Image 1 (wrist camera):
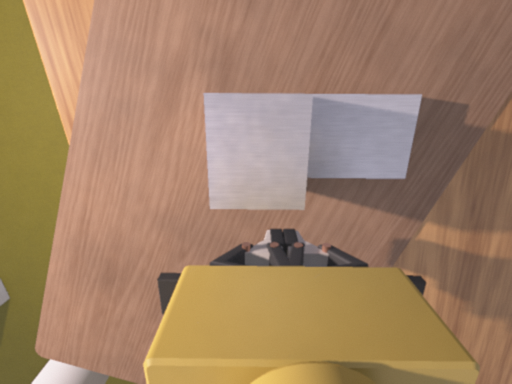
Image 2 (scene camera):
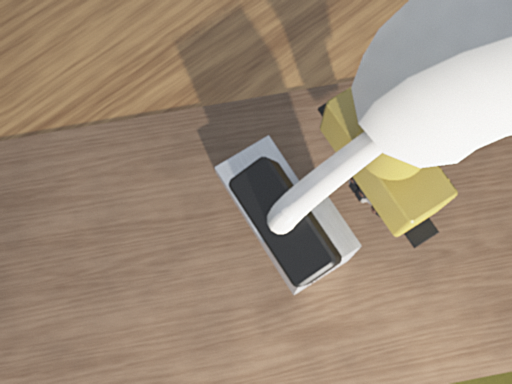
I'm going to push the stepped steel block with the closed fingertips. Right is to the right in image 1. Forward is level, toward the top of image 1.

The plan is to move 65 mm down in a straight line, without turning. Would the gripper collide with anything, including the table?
Yes
